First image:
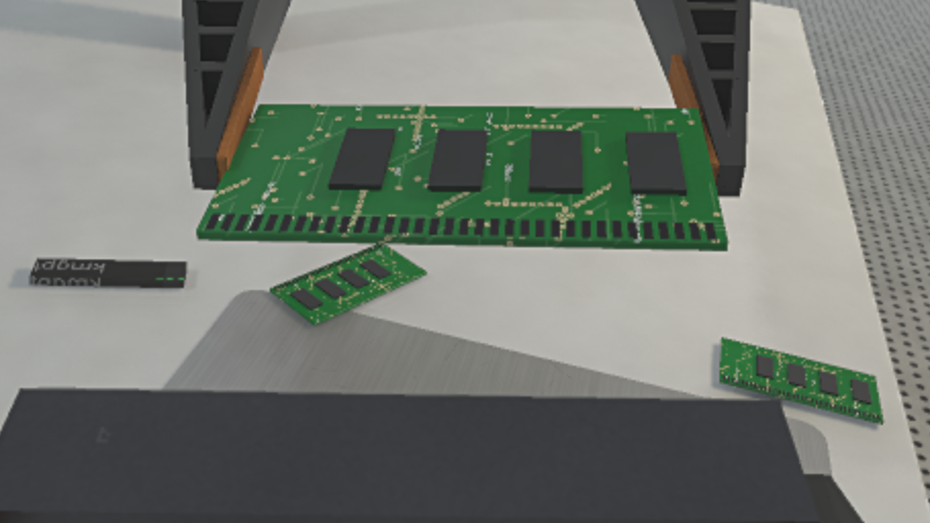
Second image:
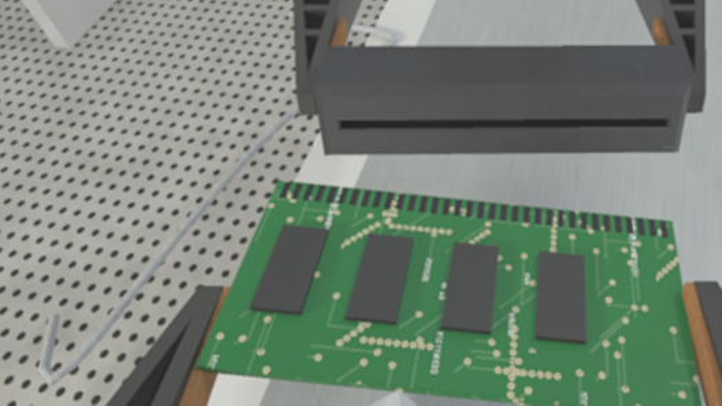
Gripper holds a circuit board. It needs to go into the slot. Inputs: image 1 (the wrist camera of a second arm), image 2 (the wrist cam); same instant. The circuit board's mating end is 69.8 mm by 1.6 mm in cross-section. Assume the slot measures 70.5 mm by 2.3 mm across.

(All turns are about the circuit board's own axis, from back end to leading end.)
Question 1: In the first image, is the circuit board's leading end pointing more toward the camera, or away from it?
Toward

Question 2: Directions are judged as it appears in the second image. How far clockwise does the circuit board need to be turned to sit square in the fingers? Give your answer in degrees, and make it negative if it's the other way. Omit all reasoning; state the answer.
-3

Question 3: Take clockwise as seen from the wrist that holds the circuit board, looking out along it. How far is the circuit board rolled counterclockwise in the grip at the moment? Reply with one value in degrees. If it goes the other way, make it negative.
-3

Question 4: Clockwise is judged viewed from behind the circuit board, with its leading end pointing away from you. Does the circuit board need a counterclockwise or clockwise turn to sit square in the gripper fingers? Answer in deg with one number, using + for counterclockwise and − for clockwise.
+3

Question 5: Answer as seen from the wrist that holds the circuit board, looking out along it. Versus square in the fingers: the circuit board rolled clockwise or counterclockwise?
Clockwise

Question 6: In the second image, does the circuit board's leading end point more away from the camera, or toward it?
Away
